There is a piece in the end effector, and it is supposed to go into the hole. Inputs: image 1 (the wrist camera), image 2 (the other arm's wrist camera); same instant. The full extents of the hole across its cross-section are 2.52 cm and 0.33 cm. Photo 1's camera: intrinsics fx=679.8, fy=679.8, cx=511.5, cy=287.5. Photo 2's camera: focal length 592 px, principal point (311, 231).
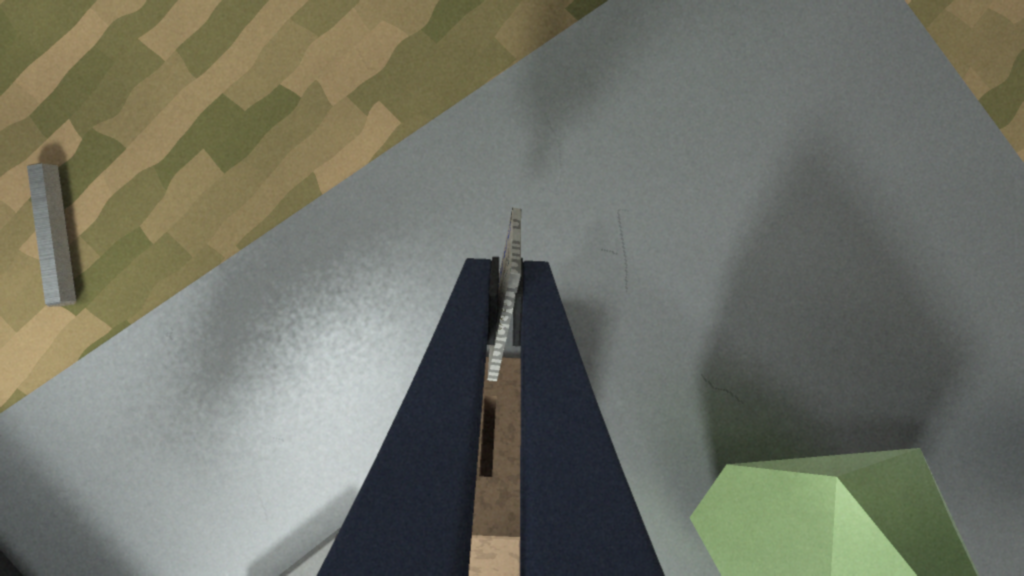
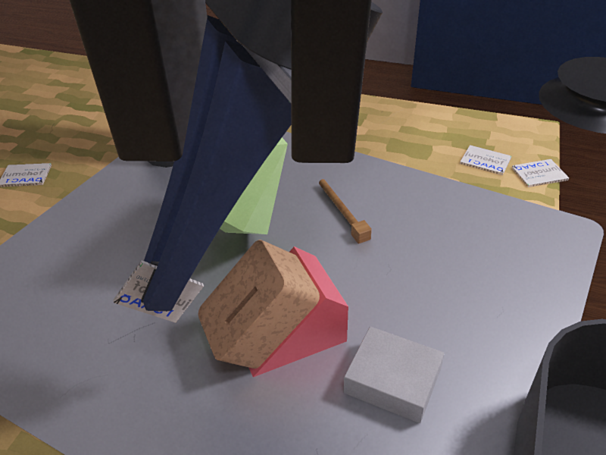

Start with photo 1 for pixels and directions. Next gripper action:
Swing the piece's tail end 7° to the left and 3° toward the viewer, pivoting on its leading end. Move the piece 0.9 mm to the left and 7.8 mm toward the viewer. Then push it straight in.
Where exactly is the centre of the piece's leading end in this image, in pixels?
(494, 344)
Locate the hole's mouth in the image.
(488, 434)
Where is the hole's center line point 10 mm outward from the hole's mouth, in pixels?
(488, 410)
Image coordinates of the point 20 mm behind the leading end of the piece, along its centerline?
(507, 281)
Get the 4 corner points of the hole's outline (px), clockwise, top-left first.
(484, 395), (496, 396), (492, 477), (479, 476)
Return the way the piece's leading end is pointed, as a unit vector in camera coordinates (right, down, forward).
[-0.16, 0.76, 0.63]
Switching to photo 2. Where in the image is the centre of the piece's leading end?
(189, 303)
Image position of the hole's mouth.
(240, 306)
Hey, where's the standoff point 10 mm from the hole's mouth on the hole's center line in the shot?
(225, 301)
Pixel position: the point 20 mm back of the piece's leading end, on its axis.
(151, 290)
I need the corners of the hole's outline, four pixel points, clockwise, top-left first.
(255, 285), (257, 290), (226, 325), (224, 321)
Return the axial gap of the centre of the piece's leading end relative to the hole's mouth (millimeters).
25.8 mm
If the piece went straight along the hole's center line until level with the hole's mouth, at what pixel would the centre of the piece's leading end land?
(230, 316)
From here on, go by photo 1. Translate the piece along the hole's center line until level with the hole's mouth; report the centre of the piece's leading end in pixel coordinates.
(492, 410)
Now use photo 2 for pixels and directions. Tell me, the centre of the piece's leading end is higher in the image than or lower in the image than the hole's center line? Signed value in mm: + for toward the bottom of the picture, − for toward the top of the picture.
6.1
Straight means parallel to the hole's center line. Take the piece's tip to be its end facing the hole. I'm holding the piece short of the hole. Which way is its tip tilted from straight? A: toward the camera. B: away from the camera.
A
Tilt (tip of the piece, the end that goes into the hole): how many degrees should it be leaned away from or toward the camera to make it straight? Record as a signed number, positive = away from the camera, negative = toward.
8°
